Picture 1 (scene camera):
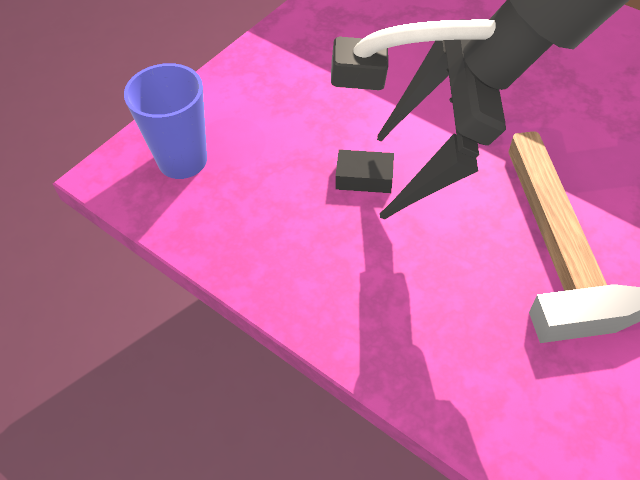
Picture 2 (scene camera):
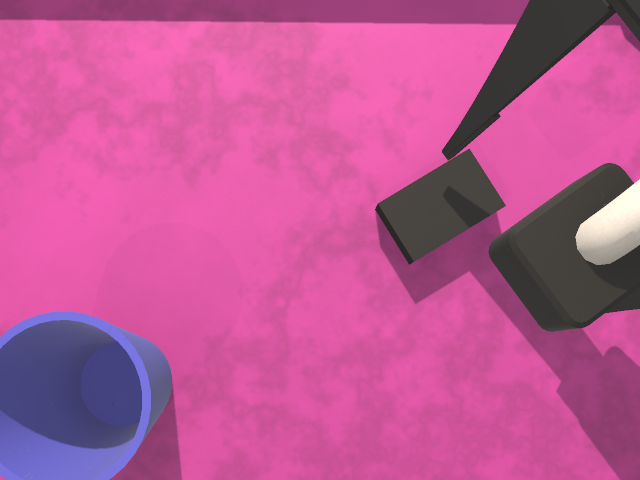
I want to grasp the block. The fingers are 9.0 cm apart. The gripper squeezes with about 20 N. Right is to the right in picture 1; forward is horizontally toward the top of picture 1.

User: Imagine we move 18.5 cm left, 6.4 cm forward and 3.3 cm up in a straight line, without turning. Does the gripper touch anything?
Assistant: No.
